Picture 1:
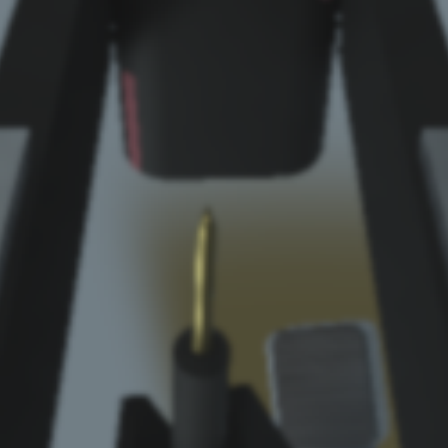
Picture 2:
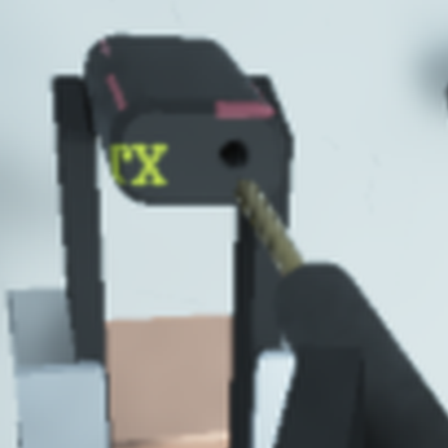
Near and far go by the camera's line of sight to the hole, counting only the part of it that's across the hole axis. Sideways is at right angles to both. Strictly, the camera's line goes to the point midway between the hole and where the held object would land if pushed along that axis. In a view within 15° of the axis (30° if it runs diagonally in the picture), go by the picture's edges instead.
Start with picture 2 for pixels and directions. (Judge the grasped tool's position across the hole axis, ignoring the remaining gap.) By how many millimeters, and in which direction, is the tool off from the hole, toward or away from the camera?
4 mm toward the camera
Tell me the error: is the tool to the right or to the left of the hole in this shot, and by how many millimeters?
To the left, 1 millimeter
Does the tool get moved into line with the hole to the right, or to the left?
right
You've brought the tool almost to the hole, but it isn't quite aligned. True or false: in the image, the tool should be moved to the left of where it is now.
False
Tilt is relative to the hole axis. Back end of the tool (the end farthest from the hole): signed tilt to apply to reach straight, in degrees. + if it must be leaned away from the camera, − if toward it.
-2°
